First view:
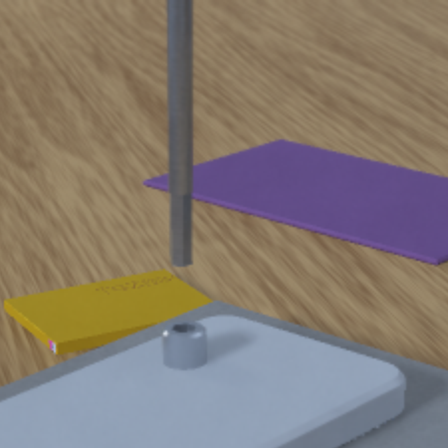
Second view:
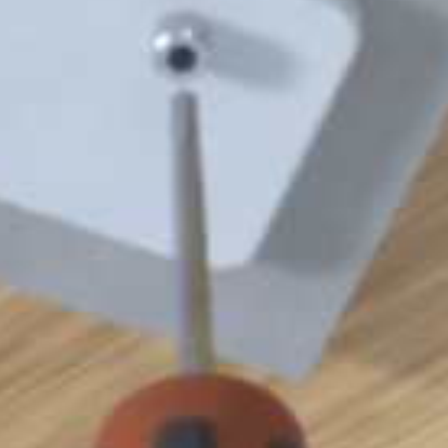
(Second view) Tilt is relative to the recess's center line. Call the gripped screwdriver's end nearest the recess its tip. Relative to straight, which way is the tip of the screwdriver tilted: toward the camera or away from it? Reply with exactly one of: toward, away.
toward
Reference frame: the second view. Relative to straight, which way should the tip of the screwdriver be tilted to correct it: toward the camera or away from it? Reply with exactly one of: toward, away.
away
